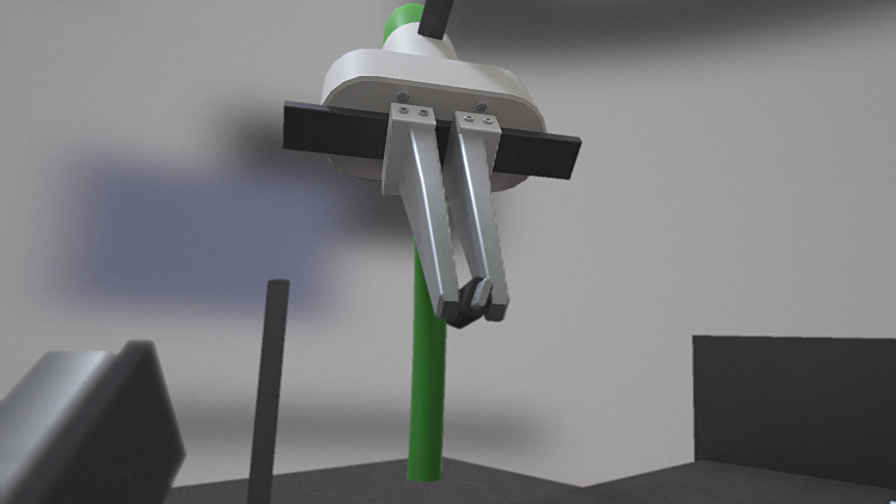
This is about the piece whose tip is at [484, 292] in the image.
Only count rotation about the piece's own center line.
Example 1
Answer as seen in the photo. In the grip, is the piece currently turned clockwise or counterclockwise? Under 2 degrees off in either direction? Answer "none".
clockwise

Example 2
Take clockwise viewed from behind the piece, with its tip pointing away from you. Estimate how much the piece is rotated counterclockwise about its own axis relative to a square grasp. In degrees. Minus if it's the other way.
19

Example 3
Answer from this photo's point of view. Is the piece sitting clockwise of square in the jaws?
yes

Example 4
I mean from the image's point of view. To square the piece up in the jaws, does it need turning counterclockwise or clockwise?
counterclockwise
